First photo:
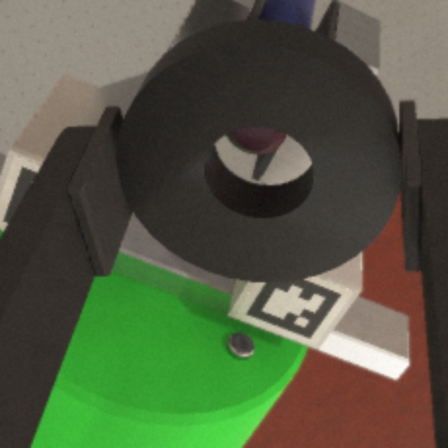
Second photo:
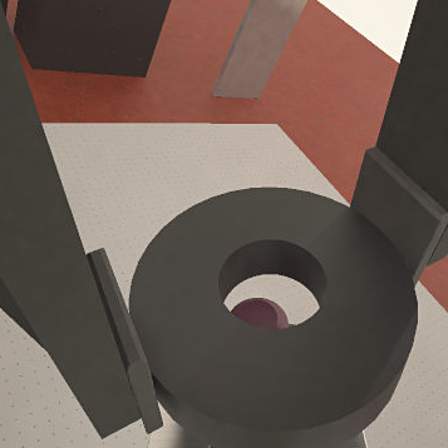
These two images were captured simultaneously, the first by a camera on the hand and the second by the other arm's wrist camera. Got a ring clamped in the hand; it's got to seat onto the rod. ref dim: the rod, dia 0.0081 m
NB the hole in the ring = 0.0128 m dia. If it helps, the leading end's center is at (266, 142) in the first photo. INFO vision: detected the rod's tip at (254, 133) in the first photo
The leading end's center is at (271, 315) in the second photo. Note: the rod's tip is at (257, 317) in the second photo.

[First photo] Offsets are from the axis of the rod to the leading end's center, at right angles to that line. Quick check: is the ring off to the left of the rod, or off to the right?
It's off to the right.
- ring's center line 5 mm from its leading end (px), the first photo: (261, 164)
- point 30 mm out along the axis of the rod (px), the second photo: (257, 121)
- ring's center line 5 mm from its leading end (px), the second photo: (272, 290)
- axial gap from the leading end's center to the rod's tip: 0.7 mm
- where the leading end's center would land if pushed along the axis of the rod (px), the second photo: (271, 318)
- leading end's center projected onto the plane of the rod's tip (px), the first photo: (266, 139)
